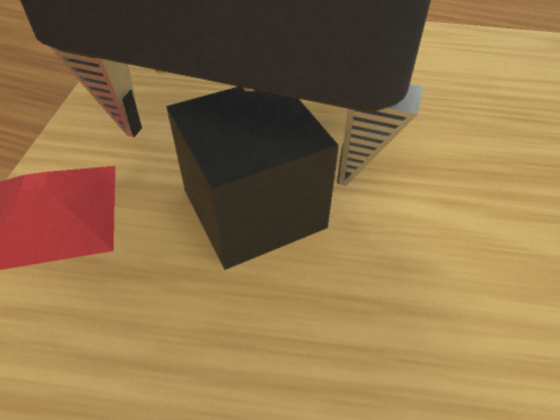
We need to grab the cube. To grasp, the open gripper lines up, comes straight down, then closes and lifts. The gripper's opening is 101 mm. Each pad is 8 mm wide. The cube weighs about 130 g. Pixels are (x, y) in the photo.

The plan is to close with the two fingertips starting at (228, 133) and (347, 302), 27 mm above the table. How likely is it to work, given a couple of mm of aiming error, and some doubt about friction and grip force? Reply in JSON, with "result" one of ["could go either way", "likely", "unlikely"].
{"result": "could go either way"}
